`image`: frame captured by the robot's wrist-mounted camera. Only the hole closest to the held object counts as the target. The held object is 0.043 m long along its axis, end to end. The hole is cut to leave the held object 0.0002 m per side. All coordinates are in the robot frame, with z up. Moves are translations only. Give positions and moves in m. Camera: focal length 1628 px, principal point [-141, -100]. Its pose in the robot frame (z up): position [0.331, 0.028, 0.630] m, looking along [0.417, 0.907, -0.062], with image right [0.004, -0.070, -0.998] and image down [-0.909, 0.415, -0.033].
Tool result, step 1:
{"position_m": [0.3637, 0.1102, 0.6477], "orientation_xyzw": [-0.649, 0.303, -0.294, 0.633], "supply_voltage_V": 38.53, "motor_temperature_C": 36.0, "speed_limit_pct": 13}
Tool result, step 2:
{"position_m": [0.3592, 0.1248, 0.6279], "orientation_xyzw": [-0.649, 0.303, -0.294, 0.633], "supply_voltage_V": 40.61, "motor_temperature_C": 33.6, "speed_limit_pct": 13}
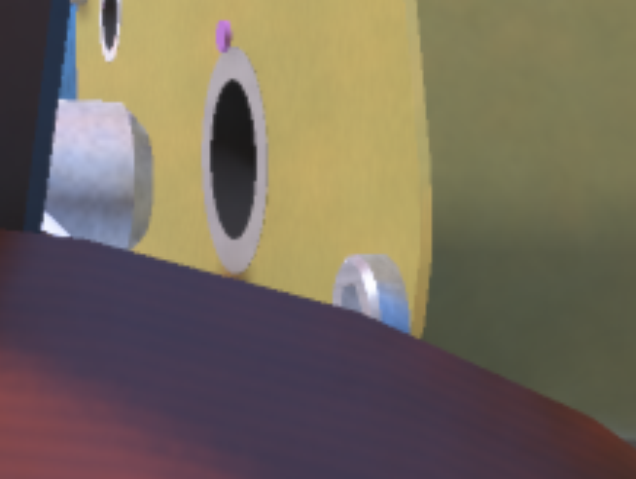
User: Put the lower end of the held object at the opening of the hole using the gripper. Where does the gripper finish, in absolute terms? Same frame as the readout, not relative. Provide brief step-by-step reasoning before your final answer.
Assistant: Now at [0.3592, 0.1248, 0.6279]
Move by [0.0021, 0.0018, -0.0063]
x: 0.3592 + 0.0021 = 0.3613
y: 0.1248 + 0.0018 = 0.1266
z: 0.6279 - 0.0063 = 0.6216
Final answer: [0.3613, 0.1266, 0.6216]
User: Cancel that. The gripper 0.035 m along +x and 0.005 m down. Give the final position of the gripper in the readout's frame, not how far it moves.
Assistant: [0.3942, 0.1248, 0.6229]
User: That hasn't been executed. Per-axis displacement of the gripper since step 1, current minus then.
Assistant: [-0.0045, 0.0146, -0.0198]
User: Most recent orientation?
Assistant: [-0.649, 0.303, -0.294, 0.633]
